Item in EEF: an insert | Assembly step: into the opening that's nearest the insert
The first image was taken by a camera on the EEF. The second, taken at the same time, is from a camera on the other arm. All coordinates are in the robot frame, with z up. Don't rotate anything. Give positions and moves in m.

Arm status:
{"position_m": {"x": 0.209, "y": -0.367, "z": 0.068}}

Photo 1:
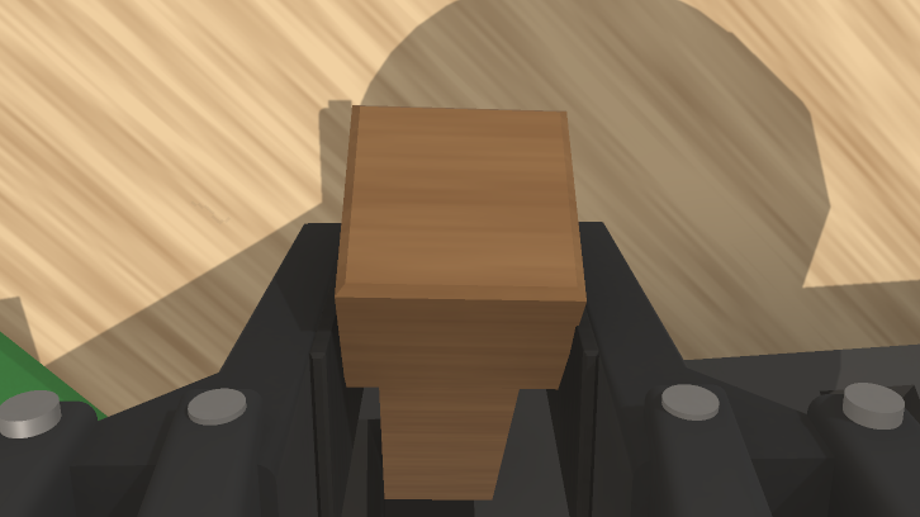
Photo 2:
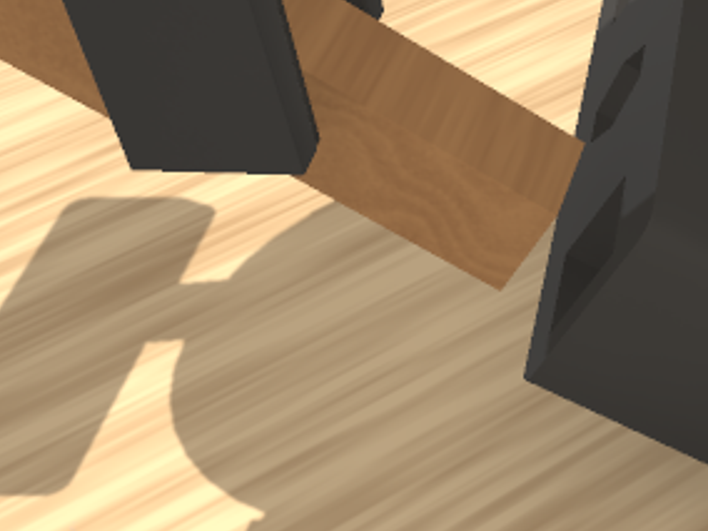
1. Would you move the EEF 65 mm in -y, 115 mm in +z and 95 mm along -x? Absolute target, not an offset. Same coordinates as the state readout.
{"x": 0.114, "y": -0.432, "z": 0.183}
